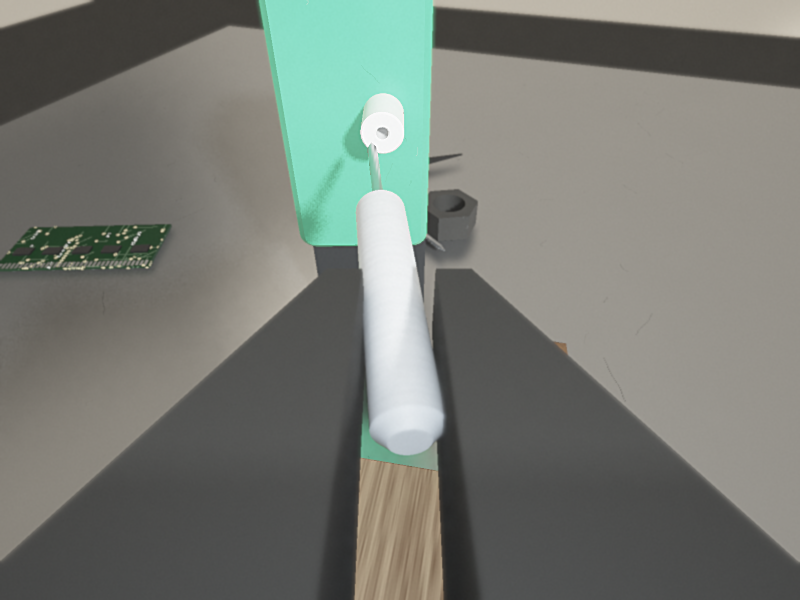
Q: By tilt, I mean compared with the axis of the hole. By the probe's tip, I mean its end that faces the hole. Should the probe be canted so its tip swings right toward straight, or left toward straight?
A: Right
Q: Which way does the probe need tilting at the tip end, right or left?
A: Right
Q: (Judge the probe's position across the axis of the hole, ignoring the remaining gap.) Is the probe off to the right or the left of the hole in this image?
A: The left
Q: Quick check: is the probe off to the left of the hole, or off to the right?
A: It's off to the left.
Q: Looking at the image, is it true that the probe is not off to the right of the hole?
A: Yes
